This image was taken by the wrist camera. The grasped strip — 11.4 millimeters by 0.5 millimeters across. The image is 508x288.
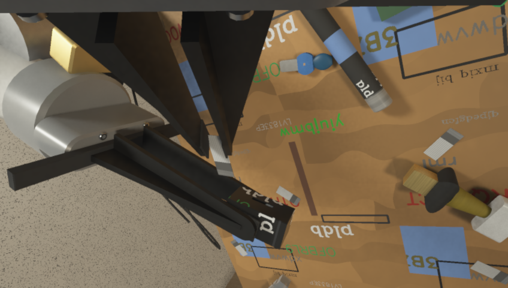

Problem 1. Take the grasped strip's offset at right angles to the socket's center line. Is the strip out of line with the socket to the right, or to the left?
left

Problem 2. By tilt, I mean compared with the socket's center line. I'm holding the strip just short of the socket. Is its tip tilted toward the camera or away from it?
Away from the camera.

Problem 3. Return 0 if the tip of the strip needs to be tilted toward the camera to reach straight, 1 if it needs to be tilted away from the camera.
0

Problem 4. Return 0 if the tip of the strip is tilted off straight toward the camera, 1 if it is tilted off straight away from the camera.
1

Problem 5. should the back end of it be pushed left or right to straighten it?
right

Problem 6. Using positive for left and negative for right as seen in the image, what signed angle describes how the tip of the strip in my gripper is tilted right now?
-21.5°

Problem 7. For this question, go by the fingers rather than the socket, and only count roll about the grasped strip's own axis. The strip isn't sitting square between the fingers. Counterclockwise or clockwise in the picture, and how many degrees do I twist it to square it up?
Counterclockwise, 28.8°

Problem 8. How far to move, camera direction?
15.7 mm toward the camera.

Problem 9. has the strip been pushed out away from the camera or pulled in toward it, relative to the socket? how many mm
pushed out away from the camera, 15.7 mm

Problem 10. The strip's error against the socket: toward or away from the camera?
Away
